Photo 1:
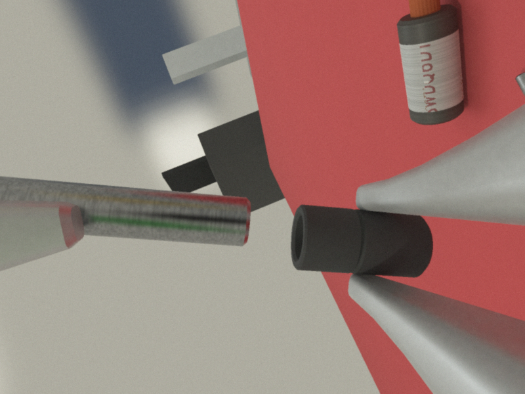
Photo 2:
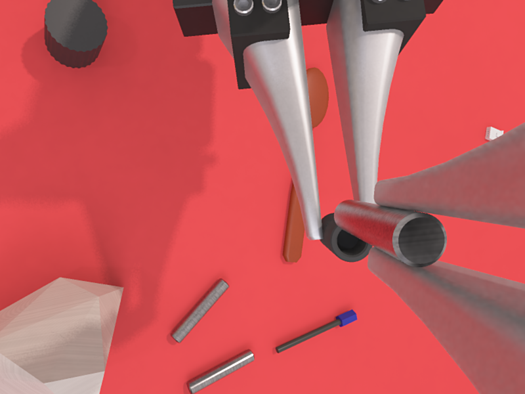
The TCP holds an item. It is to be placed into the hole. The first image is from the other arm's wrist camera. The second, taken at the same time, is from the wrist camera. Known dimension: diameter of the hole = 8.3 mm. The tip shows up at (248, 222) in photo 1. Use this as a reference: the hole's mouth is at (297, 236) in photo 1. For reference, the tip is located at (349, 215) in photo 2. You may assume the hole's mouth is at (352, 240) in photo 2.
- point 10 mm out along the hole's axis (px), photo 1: (243, 232)
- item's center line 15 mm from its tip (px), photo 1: (153, 214)
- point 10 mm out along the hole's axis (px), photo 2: (361, 246)
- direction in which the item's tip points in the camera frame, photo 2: [-0.02, -0.04, 1.00]
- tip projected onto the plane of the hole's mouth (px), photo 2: (340, 212)
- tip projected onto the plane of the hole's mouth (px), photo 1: (309, 227)
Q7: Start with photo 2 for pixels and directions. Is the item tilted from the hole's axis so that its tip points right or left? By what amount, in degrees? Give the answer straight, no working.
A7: 0 deg
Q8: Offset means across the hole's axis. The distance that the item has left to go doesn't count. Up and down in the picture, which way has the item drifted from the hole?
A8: Up
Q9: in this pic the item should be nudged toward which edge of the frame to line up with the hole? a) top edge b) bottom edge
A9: b
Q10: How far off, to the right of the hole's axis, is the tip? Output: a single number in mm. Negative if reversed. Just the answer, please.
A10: -3
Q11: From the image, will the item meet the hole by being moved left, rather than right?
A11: No
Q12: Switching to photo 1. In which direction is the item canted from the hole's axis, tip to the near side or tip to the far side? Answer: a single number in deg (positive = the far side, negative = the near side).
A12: 0
